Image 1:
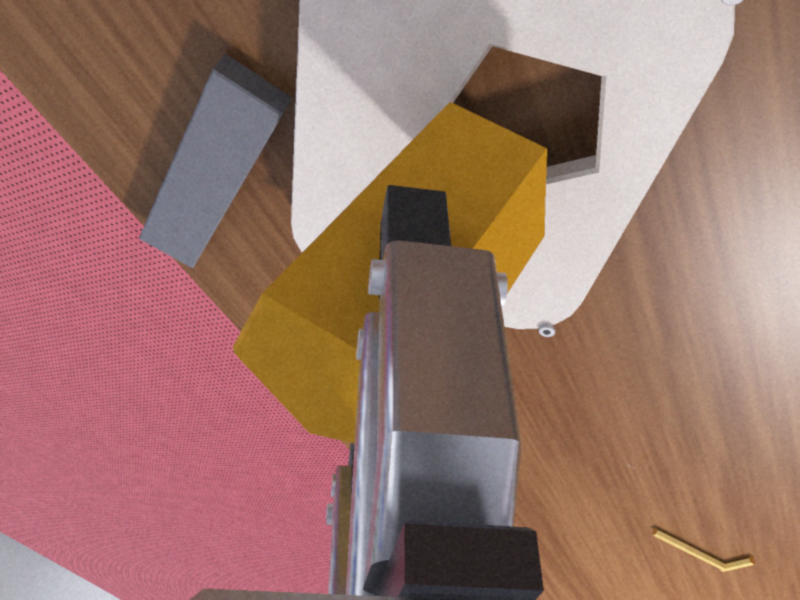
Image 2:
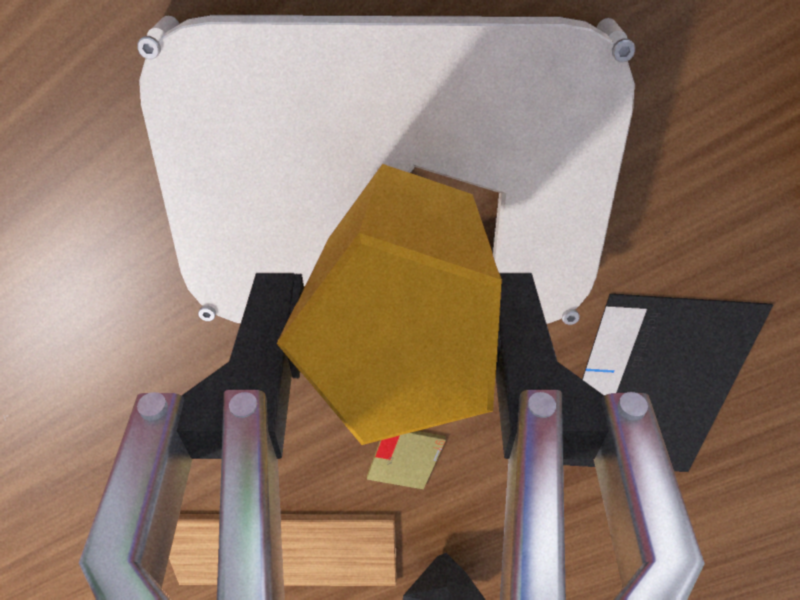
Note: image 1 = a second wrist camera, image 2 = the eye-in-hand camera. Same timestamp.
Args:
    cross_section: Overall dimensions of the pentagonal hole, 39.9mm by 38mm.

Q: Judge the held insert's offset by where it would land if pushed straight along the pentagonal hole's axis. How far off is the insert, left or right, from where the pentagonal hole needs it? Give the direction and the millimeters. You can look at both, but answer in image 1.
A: 7.0 mm left
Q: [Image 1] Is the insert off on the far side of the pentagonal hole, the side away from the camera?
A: Yes
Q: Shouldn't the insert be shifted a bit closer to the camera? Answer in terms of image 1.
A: Yes
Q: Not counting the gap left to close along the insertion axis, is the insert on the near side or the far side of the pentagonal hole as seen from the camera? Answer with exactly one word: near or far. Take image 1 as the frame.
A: far
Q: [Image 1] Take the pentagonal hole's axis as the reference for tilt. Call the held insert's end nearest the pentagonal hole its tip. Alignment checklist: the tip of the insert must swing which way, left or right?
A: left
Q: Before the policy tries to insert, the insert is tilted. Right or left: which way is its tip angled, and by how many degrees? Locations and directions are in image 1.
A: Right, 17 degrees
